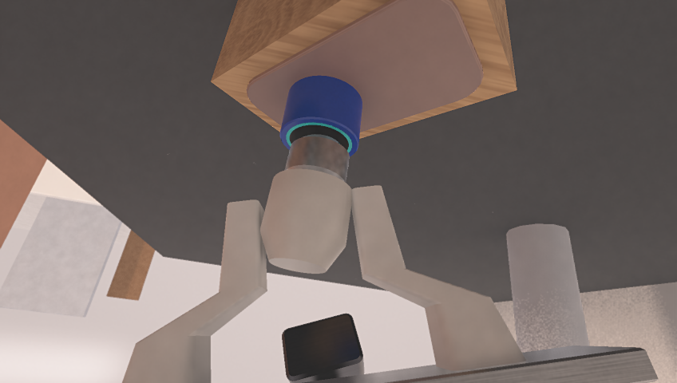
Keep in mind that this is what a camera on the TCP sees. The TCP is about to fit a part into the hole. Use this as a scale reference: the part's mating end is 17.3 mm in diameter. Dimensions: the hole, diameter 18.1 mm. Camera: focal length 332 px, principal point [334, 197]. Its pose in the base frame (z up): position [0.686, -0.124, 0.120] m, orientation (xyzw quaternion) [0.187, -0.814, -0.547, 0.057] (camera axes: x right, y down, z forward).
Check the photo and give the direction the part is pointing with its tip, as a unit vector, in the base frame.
[-0.04, 0.00, -1.00]

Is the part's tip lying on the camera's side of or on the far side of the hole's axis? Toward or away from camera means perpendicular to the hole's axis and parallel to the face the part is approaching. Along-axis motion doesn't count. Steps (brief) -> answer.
Tip at [321, 146], hole at [319, 142]
Gap along the axis ≈ 2.9 mm
Pushed straight in, it lands at [322, 138]
Its miss has a component of 5.0 px towards the camera
Scale that way ≈ 1.82 px/mm
Offset = 5.0 / 1.82 = 2.7 mm
Answer: camera's side

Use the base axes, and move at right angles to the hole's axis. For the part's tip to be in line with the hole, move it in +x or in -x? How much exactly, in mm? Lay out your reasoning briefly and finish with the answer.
Move right ≈ -0.8 mm, along [-0.97, -0.26, 0.00]
Move away from the camera ≈ 2.7 mm, along [-0.26, 0.97, 0.00]
x: -0.8 × -0.97 + 2.7 × -0.26 = 0.1 mm
Answer: +x, 0.1 mm

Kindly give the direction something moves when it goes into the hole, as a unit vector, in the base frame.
[0.00, 0.00, -1.00]

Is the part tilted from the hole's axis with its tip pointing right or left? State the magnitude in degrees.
right, 2 deg

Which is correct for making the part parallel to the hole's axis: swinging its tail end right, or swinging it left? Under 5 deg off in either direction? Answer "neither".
neither

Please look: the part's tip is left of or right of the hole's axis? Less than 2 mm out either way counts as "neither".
neither

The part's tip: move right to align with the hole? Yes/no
no

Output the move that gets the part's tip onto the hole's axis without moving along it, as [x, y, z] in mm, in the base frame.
[0.1, 2.9, 0.0]
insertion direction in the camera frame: [0.11, -0.91, 0.39]
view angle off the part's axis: 58 deg
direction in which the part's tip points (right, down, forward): [0.15, -0.90, 0.41]
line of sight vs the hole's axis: 58 deg
